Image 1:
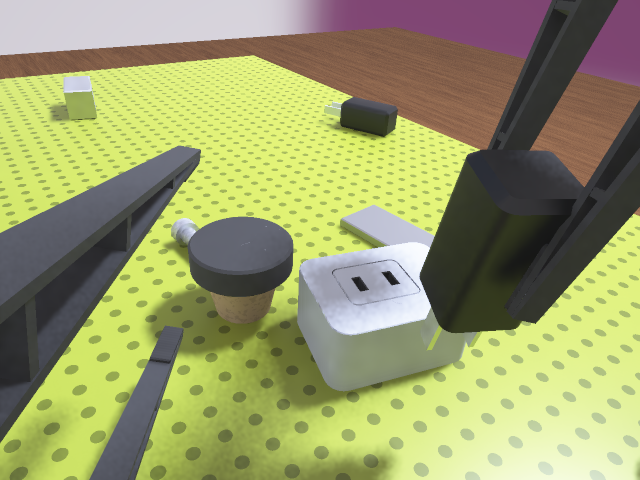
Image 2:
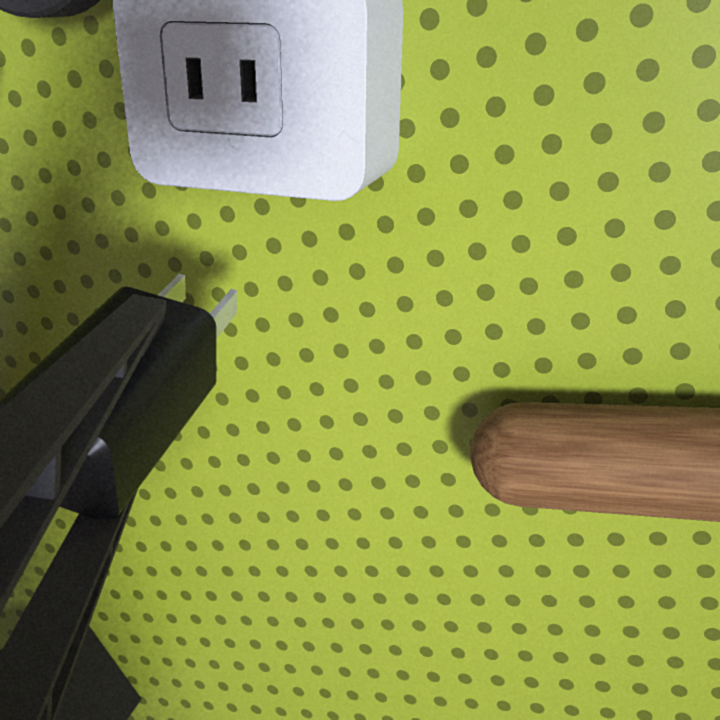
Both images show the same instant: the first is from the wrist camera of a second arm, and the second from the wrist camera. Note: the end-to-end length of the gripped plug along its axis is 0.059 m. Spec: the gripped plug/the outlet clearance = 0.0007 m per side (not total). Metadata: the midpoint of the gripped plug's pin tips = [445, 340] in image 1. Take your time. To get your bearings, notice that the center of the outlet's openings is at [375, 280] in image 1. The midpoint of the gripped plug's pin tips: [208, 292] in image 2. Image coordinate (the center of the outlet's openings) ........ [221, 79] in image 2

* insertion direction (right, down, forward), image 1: [-0.05, 0.84, 0.54]
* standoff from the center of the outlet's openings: 11.4 mm
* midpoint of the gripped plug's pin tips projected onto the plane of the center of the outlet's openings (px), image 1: [438, 367]
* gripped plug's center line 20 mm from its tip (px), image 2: [164, 342]
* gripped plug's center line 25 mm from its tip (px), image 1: [476, 282]
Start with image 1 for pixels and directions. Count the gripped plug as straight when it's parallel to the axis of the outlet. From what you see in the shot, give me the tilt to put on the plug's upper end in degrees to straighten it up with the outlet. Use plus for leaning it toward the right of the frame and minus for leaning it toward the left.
-7°
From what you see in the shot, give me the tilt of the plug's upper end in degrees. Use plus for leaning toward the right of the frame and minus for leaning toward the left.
7°
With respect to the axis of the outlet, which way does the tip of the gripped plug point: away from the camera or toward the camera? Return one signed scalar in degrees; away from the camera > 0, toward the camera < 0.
9
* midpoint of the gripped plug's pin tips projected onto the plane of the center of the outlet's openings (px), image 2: [231, 277]
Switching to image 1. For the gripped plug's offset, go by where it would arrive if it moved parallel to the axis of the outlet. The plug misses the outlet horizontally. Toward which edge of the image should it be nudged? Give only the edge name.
left
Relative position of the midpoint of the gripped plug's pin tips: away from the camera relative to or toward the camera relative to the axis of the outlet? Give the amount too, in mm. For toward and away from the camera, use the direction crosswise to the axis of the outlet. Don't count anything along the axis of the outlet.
36.0 mm toward
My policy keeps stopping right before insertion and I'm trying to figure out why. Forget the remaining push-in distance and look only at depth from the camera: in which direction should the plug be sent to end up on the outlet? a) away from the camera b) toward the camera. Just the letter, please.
a
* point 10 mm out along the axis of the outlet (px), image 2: [197, 84]
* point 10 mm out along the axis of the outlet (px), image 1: [378, 258]
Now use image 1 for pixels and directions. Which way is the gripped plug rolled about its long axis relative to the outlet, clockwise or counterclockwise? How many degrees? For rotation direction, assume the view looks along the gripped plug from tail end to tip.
10 deg clockwise
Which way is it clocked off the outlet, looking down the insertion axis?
Clockwise
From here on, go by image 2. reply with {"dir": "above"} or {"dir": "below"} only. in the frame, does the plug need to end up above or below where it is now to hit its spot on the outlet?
{"dir": "above"}
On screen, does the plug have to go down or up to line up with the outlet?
Up
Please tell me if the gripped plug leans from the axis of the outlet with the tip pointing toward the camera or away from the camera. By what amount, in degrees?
4 deg toward
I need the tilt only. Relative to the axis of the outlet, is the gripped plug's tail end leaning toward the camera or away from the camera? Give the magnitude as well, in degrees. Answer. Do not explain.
4 deg away
